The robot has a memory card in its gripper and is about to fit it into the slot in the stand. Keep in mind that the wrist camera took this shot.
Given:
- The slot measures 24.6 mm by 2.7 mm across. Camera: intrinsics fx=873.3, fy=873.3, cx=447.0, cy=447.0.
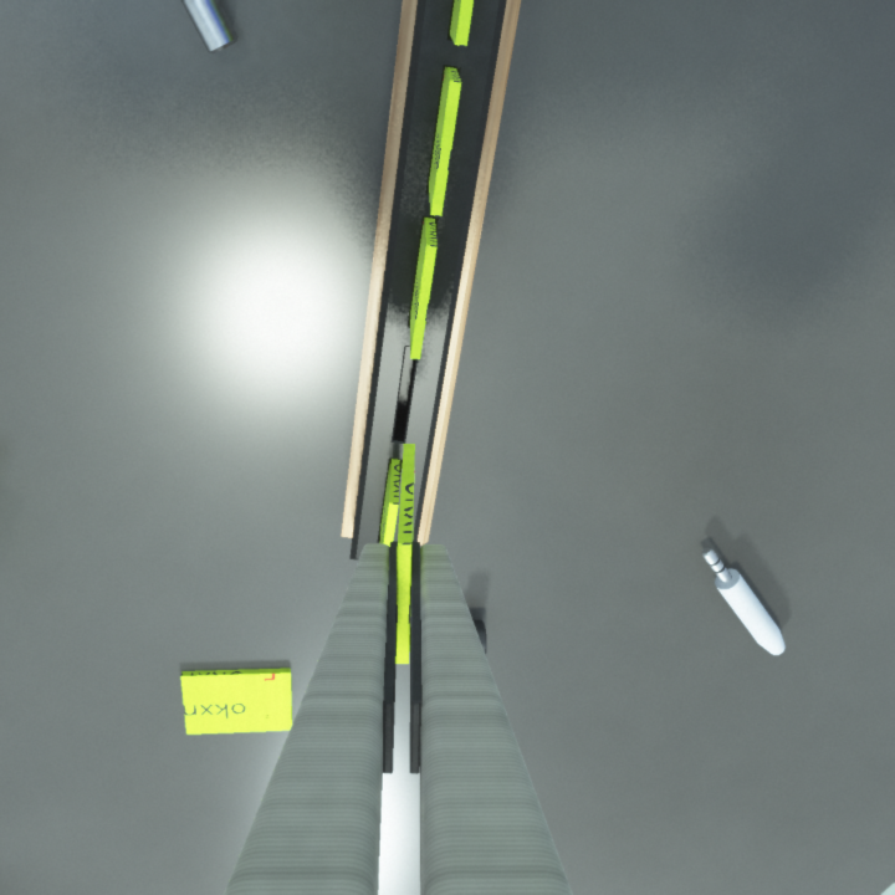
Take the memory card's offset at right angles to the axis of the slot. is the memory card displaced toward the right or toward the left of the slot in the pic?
toward the right
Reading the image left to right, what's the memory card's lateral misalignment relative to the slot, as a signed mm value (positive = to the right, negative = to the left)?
+1.1 mm
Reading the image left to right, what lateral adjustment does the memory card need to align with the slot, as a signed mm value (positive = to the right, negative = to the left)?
-1.1 mm
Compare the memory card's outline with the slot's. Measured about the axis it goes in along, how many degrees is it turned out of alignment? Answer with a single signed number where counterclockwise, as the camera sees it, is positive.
+7 degrees
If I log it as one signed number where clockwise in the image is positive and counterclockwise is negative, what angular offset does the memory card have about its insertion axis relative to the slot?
-7°
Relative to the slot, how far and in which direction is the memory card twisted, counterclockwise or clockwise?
It's twisted 7° counterclockwise.
